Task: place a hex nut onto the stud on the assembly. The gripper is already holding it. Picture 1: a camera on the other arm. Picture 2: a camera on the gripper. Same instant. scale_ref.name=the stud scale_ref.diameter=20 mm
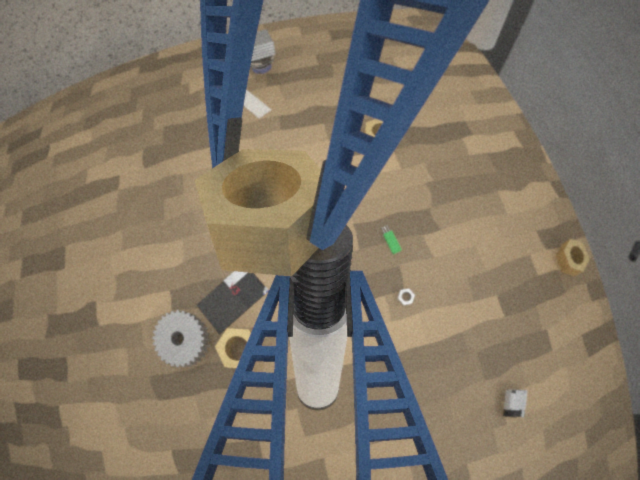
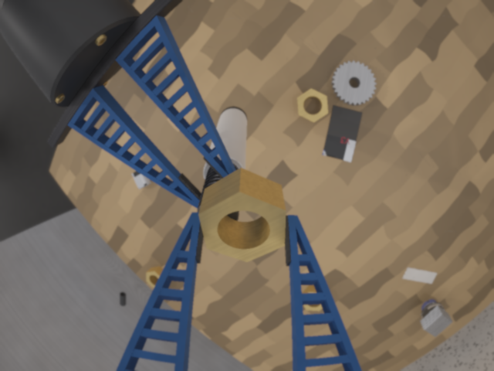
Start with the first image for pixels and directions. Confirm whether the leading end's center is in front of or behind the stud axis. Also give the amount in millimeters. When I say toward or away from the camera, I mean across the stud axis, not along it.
Behind, 2.9 mm
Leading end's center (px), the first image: (267, 230)
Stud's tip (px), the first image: (319, 236)
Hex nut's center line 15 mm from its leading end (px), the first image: (262, 188)
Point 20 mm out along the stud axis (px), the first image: (320, 178)
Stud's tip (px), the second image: (217, 217)
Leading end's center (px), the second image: (244, 204)
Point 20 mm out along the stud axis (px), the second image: (212, 249)
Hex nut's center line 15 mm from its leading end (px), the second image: (243, 227)
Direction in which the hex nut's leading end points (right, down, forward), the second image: [0.01, -0.55, 0.83]
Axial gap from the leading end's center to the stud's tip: 0.8 mm
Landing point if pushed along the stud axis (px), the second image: (244, 203)
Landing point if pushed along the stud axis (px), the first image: (267, 232)
